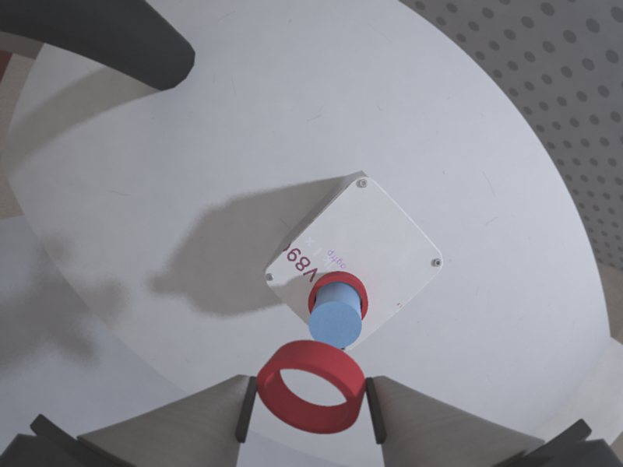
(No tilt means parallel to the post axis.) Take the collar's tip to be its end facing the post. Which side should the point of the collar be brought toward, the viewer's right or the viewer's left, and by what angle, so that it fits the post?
The viewer's left, 11°
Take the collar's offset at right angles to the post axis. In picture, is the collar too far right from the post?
No
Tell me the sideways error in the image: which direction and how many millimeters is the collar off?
Left, 3 mm
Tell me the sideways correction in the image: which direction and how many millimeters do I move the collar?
Right, 3 mm
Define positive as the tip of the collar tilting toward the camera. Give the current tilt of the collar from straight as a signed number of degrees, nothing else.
7
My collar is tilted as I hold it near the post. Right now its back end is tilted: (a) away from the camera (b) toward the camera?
a
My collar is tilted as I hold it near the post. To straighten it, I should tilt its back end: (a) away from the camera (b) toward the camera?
b
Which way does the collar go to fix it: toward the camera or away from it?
Toward the camera, 5 mm.
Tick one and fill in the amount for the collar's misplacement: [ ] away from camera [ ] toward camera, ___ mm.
Away from camera, 5 mm
